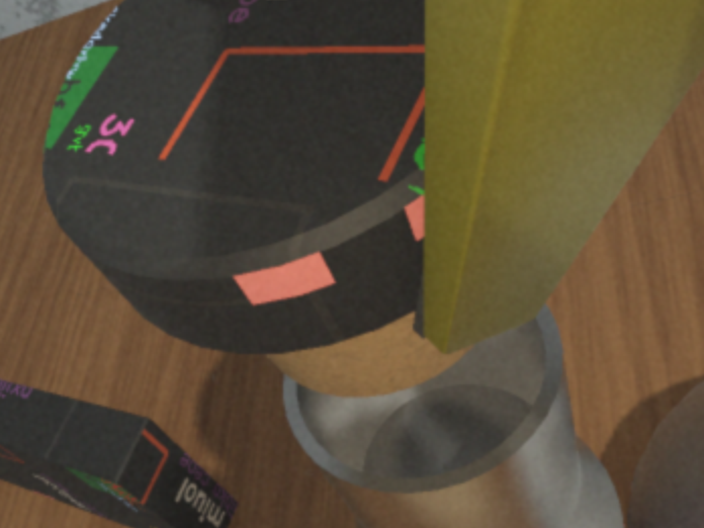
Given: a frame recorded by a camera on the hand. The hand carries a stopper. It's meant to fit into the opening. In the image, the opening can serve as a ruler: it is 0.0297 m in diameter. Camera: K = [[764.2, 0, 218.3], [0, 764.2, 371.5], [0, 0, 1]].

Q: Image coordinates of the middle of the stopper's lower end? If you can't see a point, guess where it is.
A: (372, 286)
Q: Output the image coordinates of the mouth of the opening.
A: (412, 364)
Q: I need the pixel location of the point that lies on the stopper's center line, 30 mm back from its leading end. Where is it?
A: (269, 63)
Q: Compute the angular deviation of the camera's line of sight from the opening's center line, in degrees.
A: 34°
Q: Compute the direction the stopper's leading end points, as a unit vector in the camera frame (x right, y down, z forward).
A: [0.42, 0.48, 0.78]
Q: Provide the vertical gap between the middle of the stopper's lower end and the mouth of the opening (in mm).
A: 15.3 mm
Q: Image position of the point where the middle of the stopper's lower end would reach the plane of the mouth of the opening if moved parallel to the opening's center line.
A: (406, 360)
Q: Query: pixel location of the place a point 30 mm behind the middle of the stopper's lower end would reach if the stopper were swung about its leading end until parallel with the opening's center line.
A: (268, 53)
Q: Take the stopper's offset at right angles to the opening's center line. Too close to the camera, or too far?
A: Too far.
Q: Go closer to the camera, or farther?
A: Closer.
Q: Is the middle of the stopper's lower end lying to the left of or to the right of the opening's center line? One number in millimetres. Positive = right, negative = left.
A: -0.5
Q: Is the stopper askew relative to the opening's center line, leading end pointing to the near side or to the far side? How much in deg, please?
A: Far side, 2°
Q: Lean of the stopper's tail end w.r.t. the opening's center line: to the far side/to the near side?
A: Near side
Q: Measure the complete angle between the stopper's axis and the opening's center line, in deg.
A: 2°
